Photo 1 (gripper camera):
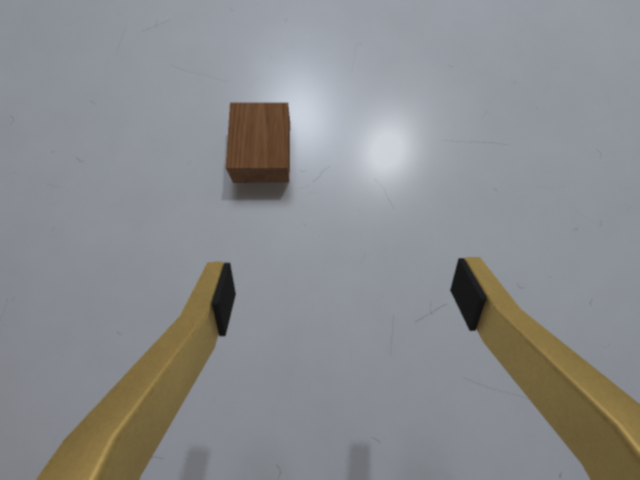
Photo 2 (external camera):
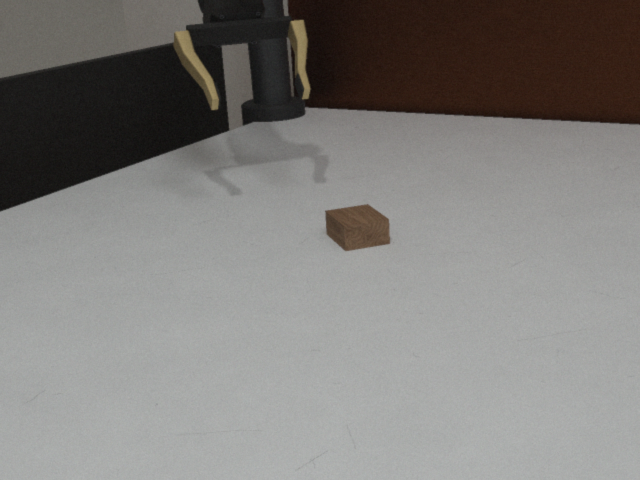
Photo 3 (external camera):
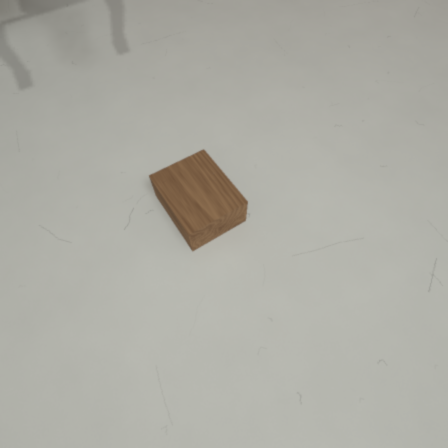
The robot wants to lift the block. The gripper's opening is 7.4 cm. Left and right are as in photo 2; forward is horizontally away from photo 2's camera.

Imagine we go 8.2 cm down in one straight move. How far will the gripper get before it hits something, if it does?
All the way
